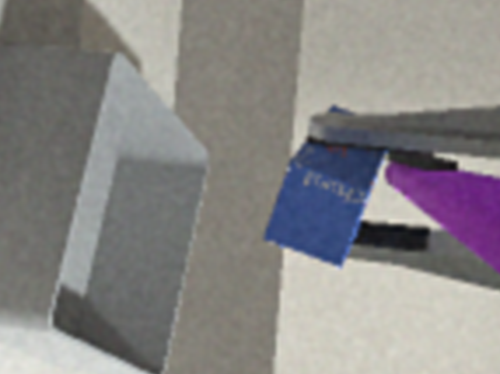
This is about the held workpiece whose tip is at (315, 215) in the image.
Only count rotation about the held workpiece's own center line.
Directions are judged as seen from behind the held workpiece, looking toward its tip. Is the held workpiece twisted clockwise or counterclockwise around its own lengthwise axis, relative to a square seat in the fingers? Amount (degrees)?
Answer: 15 degrees counterclockwise
